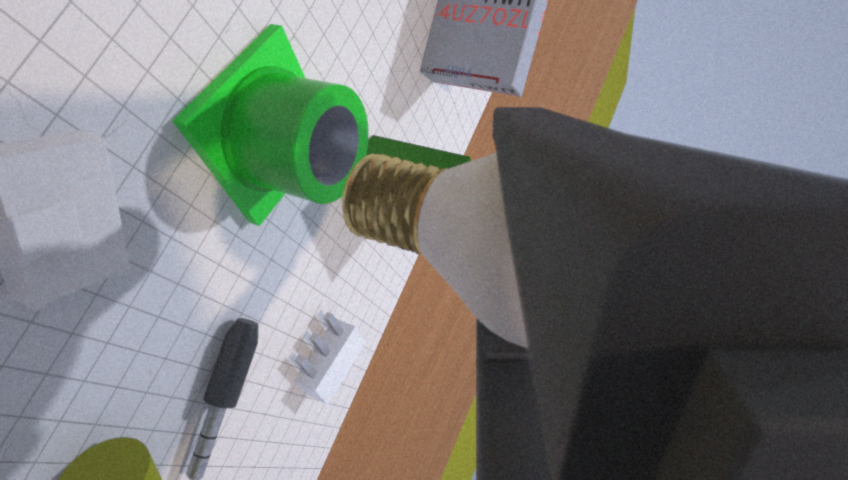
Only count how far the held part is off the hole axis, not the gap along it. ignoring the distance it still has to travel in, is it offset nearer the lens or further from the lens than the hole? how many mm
nearer the lens, 8.4 mm

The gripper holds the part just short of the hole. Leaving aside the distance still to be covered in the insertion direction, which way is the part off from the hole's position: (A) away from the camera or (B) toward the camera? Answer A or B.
B

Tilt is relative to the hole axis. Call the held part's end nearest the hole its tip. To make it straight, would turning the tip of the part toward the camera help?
Yes

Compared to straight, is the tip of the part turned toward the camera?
No

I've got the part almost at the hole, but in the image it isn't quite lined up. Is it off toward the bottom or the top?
bottom

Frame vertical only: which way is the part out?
Toward the bottom
